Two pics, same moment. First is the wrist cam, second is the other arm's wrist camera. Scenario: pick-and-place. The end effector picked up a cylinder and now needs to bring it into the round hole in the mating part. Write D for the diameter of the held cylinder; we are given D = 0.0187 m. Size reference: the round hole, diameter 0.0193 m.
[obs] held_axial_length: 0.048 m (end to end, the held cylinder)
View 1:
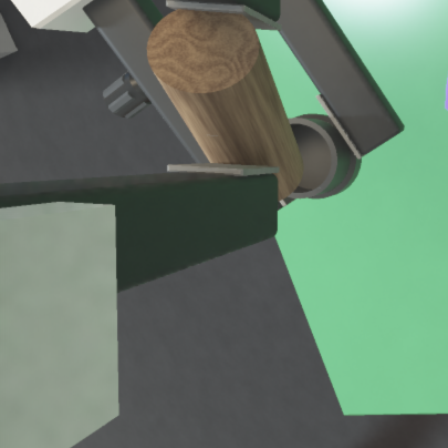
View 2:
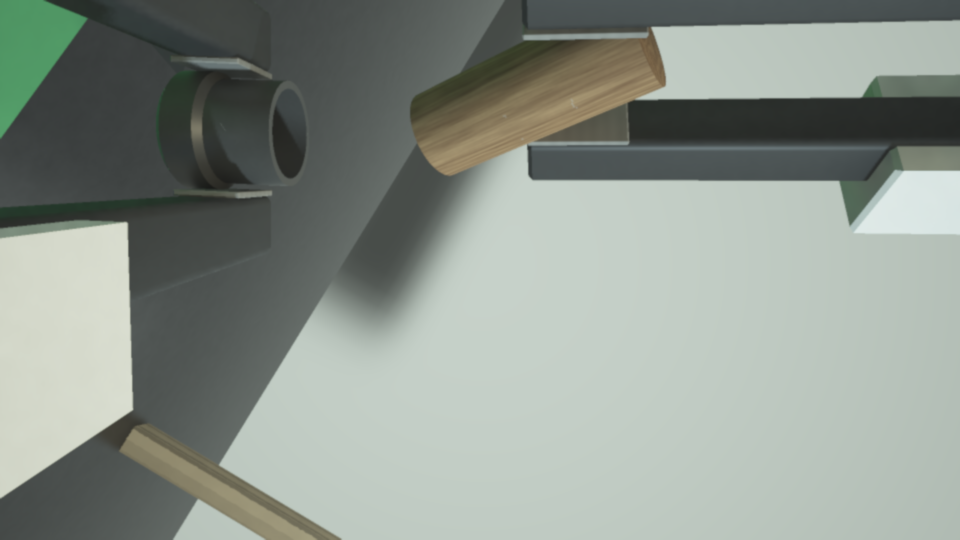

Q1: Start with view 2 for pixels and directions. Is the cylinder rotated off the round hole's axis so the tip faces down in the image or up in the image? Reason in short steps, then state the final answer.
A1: Tip at (436, 134)
30 mm back along its center line: (560, 78)
If it were straight, that would be at (576, 139)
The difference has a component of 58.7 px up in the image
At about 5.04 px/mm, that's 58.7 / 5.04 = 11.6 mm
Its rear end leans asin(11.6 / 30) = 23° that way, so its tip points down in the image
Final answer: down
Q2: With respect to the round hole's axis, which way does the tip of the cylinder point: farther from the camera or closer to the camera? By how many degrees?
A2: 21° farther
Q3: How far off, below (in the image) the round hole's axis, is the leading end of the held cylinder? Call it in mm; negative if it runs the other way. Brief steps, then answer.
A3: Tip at (436, 134), round hole at (290, 134)
Gap along the axis ≈ 31.9 mm
Pushed straight in, it lands at (294, 129)
Its miss has a component of 5.0 px up in the image
Scale that way ≈ 4.63 px/mm
Offset = 5.0 / 4.63 = 1.1 mm
Final answer: -1.1
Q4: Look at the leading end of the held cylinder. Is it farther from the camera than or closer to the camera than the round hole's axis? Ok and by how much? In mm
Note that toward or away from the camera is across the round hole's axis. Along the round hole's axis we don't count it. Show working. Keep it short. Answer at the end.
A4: View 2: tip at (436, 134), round hole at (290, 134)
View 1: tip at (262, 168), round hole at (297, 158)
Let g be the gap along the axis, d the offset away from view 2's camera, and s the offset downward in view 2
s ≈ -1.1 mm
In view 2 it looks 30.5 mm out along the axis: 0.93 g + 0.37 d = 30.5
In view 1 it looks 1.5 mm across the axis (down is positive): 0.88 d + 0.48 s = 1.5
Solving: g = 31.9 mm, d = 2.3 mm
Final answer: 2.3 mm farther
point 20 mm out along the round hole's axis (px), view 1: (271, 161)
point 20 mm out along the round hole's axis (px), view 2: (380, 137)
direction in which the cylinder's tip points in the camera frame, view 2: [-0.84, 0.28, 0.47]
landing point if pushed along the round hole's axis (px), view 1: (305, 163)
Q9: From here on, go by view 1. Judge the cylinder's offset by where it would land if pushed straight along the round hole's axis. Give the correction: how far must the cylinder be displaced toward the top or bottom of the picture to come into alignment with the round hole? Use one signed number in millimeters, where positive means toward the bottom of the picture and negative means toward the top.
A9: -1.5 mm
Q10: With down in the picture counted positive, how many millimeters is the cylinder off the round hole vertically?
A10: 1.5 mm
